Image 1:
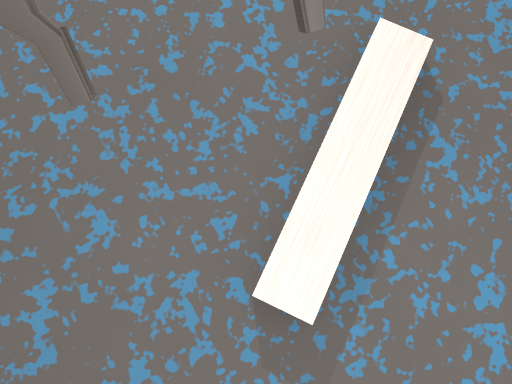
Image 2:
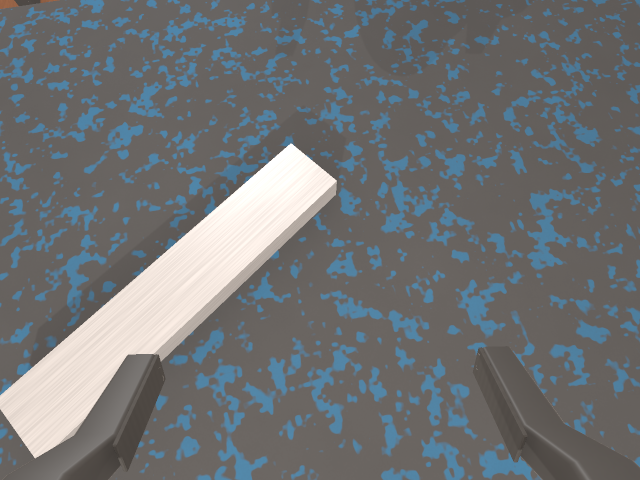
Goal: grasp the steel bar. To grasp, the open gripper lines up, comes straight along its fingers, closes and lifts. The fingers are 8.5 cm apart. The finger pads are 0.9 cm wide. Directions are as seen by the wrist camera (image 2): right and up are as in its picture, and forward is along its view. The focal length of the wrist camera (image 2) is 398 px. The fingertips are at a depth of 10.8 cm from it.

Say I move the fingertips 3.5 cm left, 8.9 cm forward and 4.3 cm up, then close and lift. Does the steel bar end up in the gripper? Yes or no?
No

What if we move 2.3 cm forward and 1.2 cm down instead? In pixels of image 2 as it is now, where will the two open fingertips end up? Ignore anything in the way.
(190, 380) and (448, 374)

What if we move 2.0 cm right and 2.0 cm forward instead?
(250, 346) and (513, 340)
